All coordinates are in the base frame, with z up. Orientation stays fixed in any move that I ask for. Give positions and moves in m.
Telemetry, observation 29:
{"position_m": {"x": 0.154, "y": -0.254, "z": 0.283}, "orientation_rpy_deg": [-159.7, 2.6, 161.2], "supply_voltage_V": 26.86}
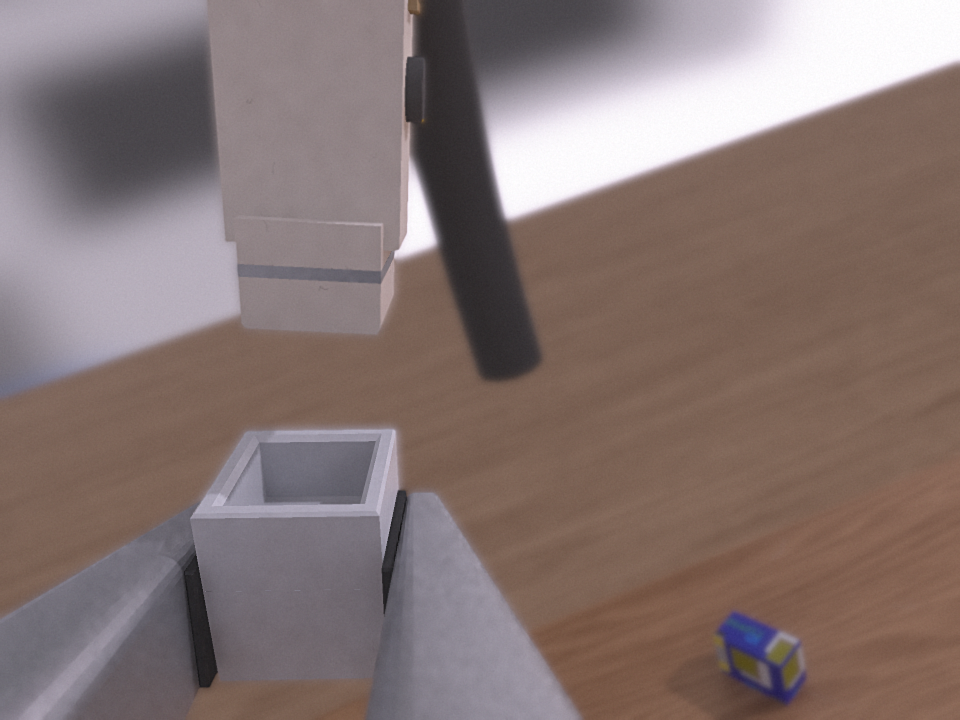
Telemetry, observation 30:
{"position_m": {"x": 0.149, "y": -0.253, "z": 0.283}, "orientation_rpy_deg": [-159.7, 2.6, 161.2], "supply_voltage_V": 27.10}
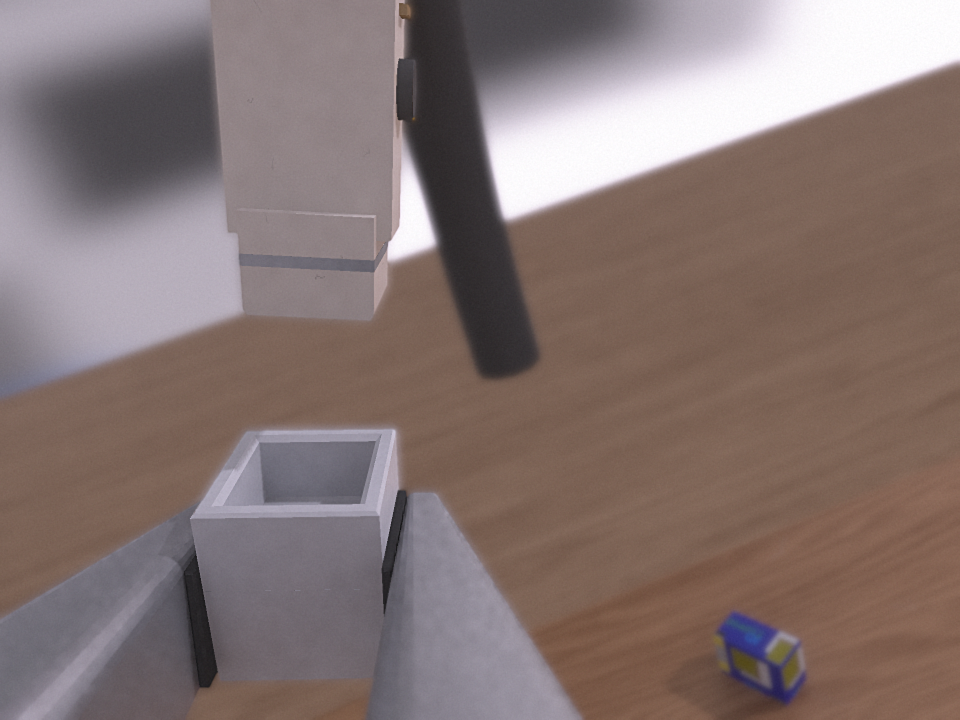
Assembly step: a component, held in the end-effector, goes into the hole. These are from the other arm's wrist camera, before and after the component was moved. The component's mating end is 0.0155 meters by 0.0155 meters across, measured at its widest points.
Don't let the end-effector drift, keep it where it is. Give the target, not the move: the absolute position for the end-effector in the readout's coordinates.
{"x": 0.149, "y": -0.253, "z": 0.283}

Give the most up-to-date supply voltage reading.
27.10 V

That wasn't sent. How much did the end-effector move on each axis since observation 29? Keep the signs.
{"x": -0.005, "y": 0.001, "z": 0.000}
